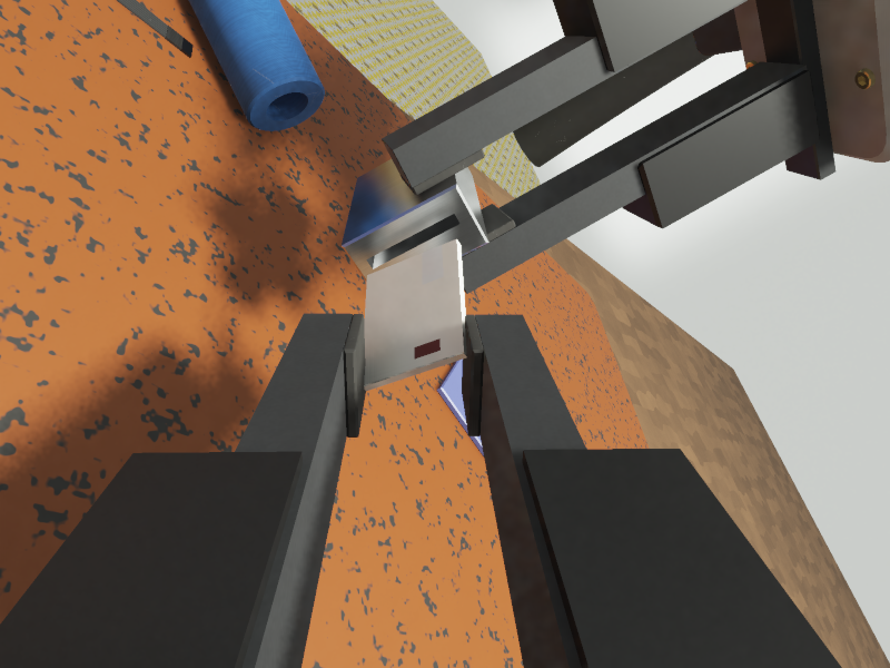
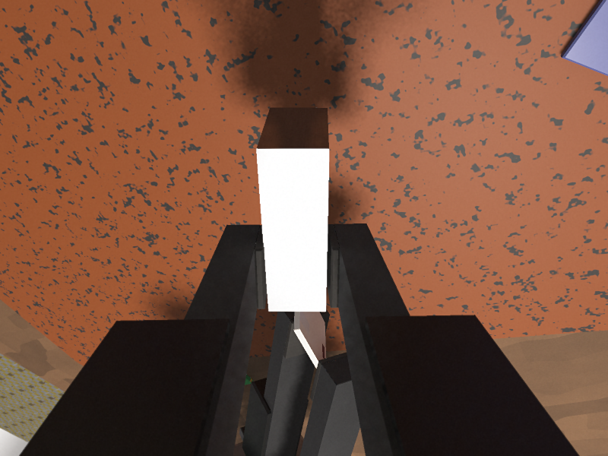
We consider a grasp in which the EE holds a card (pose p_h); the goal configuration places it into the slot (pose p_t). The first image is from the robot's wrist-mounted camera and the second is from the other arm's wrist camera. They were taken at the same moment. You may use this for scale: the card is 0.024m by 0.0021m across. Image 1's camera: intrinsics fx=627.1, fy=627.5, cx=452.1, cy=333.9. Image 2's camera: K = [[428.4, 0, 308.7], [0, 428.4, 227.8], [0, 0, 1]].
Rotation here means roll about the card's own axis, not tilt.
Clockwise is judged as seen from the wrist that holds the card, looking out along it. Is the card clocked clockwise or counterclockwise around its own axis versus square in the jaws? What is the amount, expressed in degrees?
counterclockwise, 30°
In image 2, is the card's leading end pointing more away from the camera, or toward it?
toward
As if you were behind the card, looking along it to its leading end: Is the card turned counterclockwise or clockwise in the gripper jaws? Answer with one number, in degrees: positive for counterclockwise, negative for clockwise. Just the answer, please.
+30
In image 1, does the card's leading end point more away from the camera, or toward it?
away
